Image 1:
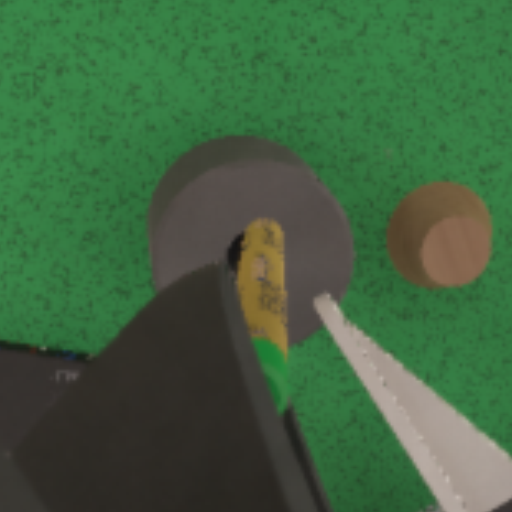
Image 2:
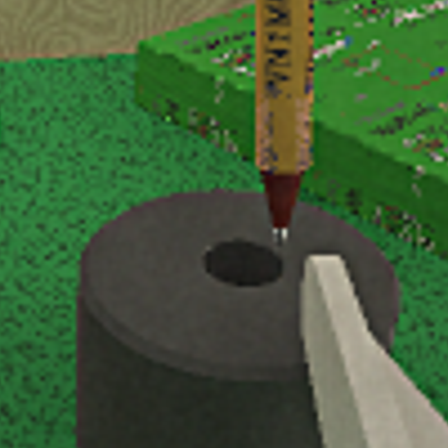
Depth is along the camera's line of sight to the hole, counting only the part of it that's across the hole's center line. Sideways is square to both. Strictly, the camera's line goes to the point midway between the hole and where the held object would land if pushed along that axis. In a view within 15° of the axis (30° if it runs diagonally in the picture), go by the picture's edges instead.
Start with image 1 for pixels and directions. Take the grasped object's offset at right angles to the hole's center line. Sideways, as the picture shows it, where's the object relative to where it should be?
Too far right

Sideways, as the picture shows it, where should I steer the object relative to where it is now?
Further left

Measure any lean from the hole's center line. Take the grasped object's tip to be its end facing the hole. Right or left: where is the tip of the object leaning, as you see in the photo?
right

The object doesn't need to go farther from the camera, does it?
Yes, it does.

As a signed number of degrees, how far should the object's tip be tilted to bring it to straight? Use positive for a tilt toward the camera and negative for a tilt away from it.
+9°
